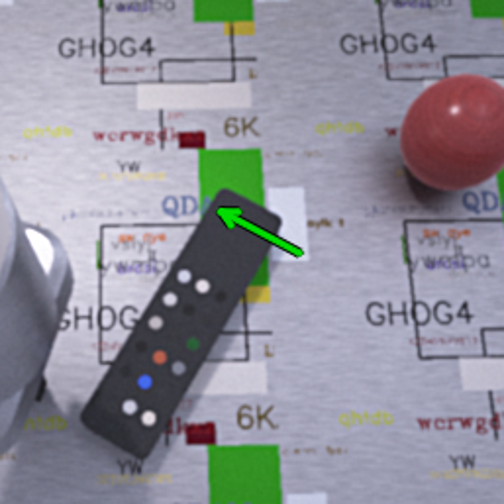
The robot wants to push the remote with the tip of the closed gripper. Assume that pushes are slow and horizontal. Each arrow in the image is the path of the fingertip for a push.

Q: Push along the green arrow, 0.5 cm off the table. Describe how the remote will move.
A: It slides, and turns counterclockwise by about 25° (seen from above).
